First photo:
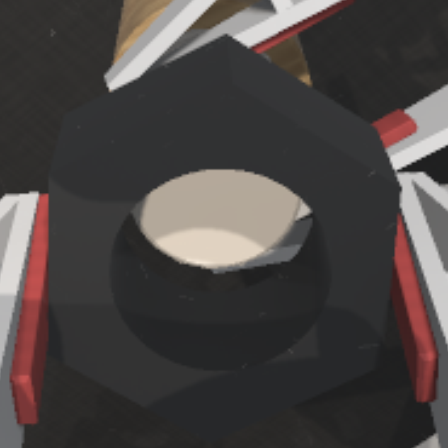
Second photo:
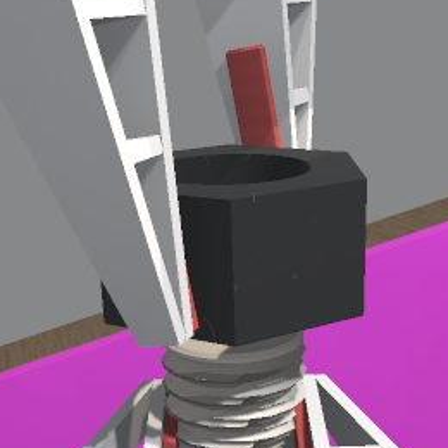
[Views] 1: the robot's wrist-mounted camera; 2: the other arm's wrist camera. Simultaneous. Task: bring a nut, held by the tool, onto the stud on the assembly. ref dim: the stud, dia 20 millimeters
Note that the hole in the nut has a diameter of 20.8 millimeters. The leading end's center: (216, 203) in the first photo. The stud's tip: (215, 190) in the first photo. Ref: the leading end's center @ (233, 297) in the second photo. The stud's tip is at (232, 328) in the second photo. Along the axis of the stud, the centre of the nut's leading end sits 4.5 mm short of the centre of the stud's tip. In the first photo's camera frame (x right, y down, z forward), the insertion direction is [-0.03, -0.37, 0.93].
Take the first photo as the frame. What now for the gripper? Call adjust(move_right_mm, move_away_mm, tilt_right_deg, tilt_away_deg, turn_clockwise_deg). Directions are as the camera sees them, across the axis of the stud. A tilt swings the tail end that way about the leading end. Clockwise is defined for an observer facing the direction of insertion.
adjust(0.0, 0.3, 0, 0, 0)

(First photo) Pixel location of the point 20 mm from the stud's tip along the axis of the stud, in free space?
(220, 269)

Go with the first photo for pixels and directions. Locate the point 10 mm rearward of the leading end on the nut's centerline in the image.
(219, 242)

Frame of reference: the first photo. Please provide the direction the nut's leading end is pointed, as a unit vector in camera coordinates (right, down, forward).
[-0.03, -0.37, 0.93]

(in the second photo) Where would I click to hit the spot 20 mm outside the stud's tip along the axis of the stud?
(227, 179)

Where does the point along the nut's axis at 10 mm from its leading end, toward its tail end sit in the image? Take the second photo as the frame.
(231, 222)

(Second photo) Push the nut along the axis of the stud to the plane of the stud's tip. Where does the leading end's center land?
(234, 329)

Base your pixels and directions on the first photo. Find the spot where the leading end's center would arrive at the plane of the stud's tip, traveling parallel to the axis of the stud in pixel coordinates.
(215, 187)
